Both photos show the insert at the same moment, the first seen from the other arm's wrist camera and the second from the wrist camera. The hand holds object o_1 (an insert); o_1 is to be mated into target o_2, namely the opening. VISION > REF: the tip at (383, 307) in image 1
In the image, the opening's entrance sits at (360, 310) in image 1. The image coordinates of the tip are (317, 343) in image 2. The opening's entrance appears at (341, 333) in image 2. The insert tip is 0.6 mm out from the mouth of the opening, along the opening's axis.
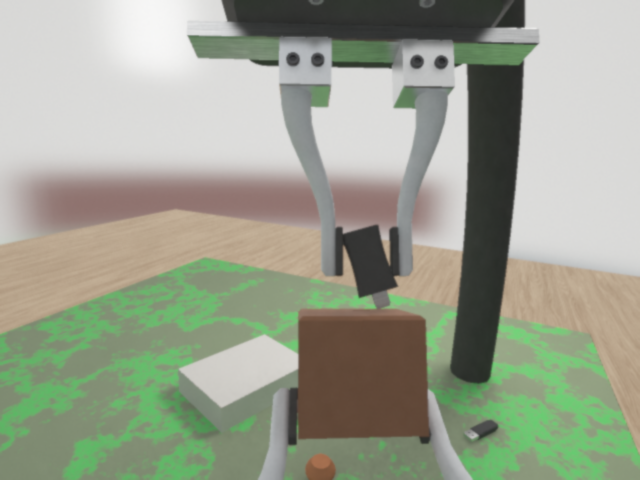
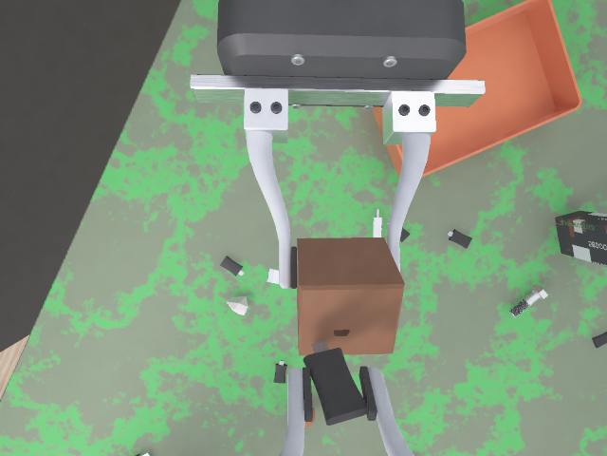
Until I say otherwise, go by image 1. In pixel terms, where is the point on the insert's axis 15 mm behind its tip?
(369, 262)
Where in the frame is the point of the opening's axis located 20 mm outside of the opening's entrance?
(360, 246)
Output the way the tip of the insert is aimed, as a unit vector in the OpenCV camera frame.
[0.27, 0.94, -0.19]
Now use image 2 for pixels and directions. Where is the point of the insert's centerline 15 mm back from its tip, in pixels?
(333, 381)
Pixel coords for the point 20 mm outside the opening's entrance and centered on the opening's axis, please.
(349, 383)
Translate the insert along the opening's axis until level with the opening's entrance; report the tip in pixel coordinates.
(317, 341)
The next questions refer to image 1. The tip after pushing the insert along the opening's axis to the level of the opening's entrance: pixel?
(383, 309)
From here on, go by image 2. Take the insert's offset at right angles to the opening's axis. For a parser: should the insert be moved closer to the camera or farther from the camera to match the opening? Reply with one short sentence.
It should be moved closer to the camera.
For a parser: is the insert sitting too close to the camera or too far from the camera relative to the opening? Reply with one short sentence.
It is too far from the camera.
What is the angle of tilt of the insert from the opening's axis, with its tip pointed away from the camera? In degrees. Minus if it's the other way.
-9
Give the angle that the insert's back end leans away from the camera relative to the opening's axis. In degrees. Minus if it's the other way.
9
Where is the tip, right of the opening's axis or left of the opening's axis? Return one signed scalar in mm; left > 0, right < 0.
8.3
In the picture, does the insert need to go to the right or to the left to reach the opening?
It needs to go to the right.
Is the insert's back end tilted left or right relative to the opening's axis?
Right
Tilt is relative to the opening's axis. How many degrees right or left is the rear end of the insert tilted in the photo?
14° right.
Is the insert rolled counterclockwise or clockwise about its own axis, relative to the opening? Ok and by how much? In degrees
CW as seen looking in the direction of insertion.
1° clockwise
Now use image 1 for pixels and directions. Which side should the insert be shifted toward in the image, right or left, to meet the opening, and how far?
Left, 7.0 mm
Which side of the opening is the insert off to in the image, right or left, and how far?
Right, 7.0 mm
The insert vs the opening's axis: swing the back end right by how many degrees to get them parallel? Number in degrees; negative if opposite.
16
